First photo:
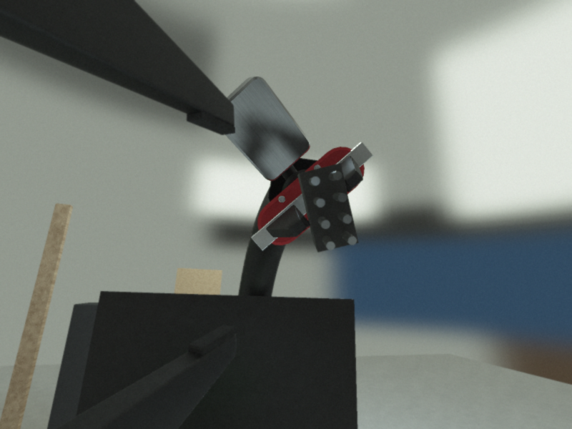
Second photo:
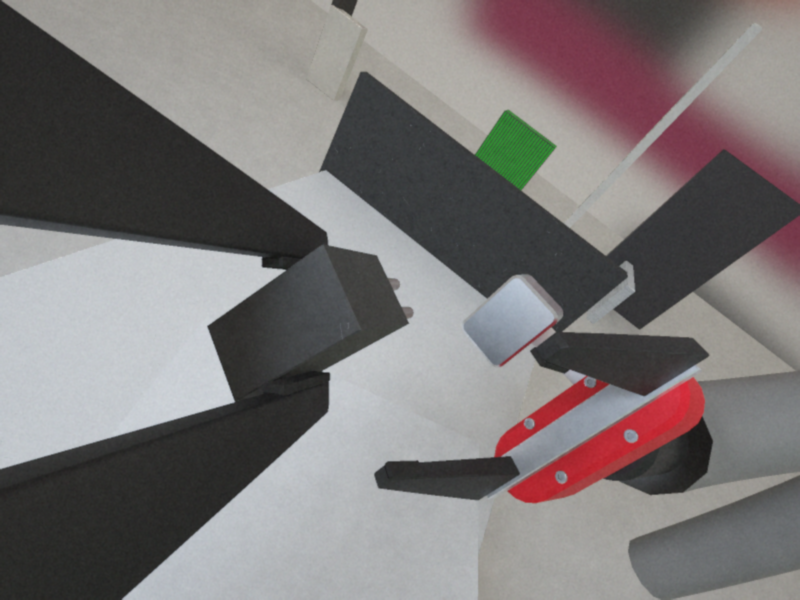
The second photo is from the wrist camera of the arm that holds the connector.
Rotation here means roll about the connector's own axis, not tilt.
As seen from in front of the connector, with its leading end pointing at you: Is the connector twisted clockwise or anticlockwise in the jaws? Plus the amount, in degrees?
27° clockwise

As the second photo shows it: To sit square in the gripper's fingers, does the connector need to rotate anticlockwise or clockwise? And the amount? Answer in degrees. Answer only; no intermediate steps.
27° clockwise

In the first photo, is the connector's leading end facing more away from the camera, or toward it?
Toward

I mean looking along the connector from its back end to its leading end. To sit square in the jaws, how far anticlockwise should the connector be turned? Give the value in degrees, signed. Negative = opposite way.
-27

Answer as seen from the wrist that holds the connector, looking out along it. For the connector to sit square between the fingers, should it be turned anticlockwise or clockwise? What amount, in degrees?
27° clockwise
